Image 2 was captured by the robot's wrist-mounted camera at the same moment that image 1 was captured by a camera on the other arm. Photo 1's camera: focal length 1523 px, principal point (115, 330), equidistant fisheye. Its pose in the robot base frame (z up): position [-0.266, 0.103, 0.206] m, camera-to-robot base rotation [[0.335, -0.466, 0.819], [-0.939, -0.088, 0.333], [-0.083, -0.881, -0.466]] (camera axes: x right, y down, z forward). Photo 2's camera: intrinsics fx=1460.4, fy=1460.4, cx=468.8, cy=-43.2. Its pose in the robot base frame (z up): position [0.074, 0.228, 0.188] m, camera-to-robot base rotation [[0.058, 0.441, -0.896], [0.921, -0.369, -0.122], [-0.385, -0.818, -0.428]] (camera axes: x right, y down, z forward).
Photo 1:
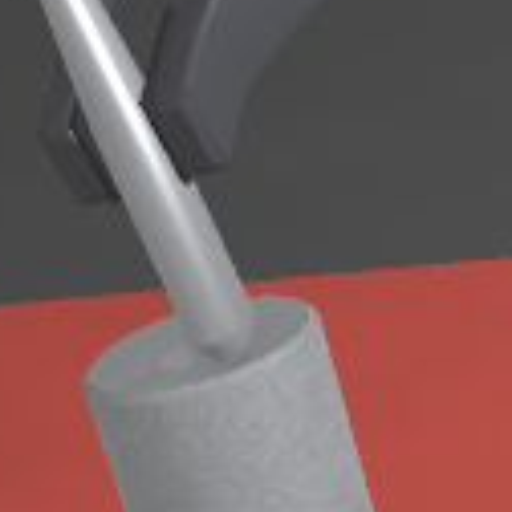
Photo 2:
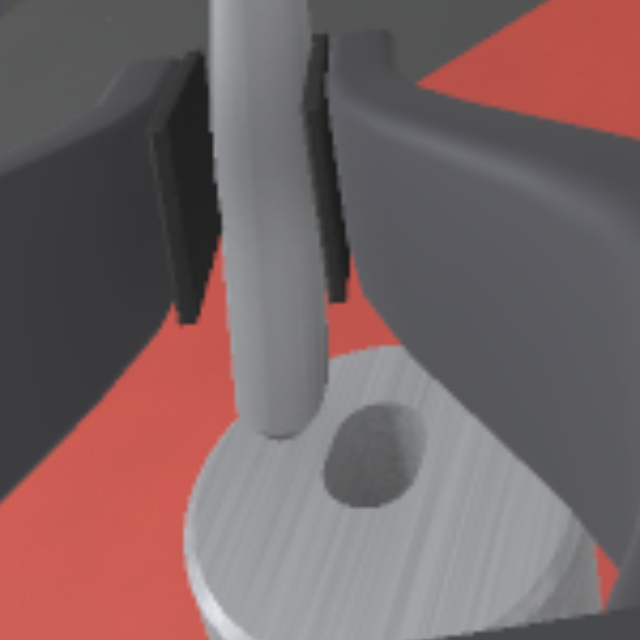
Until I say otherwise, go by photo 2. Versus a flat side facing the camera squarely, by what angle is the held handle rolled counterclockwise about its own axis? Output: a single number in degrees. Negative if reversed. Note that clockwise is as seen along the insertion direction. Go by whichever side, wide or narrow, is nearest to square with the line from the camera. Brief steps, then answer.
Across its leading end, its midline runs from (259, 410) to (309, 415)
Square to the camera, that would run from (259, 415) to (310, 410)
So it's rolled about 15° clockwise
So: -15

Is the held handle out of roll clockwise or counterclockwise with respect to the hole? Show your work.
Across its leading end, its midline runs from (259, 410) to (309, 415)
Matched to the hole, that would run from (260, 408) to (309, 417)
So it's rolled about 7° counterclockwise
So: Counterclockwise

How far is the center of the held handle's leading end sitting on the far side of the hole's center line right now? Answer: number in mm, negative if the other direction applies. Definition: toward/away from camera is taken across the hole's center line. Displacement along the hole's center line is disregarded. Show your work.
Photo 2: leading end at (284, 412), hole at (375, 453)
Photo 1: leading end at (233, 349), hole at (193, 352)
Let g be the gap along the axis, d the offset away from photo 2's camera, and s the offset to the right in photo 2
s ≈ -8.6 mm
In photo 2 it looks 6.8 mm out along the axis: 0.66 g + 0.75 d + 0.03 s = 6.8
In photo 1 it looks -1.6 mm out along the axis: 0.95 g - 0.31 d + 0.07 s = -1.6
Solving: g = 1.6 mm, d = 8.0 mm
So: 8.0

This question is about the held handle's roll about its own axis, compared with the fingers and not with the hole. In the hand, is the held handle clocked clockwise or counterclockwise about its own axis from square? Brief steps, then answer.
Across its leading end, its midline runs from (259, 410) to (309, 415)
Square in the fingers, that would run from (259, 414) to (310, 411)
So it's rolled about 13° clockwise
So: Clockwise
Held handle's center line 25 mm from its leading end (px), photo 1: (171, 216)
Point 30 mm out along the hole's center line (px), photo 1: (141, 191)
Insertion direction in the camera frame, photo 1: [0.30, 0.91, 0.29]
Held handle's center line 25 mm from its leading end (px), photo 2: (274, 245)
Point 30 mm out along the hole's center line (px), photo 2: (329, 251)
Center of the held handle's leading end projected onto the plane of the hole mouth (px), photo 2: (287, 422)
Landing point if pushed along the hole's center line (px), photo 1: (235, 358)
